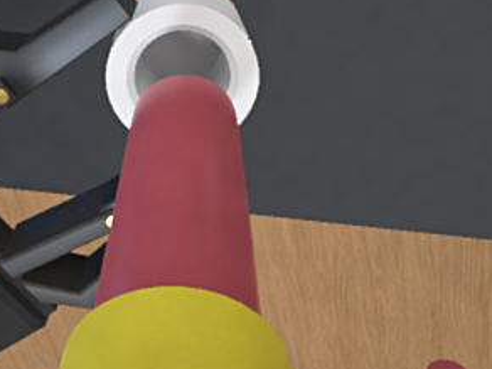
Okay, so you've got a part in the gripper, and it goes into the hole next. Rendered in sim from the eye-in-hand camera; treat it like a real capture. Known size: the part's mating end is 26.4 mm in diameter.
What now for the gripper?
Tilt the part's rear end 3 degrees to the right and 4 degrees nearer to the camera, pivoting on its tip. Move the part 5 mm nearer to the camera. Then slide it straight in.
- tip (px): (184, 123)
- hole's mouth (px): (182, 79)
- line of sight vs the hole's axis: 19 degrees
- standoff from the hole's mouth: 18 mm
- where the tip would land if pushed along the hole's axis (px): (182, 98)
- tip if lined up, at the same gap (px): (184, 103)
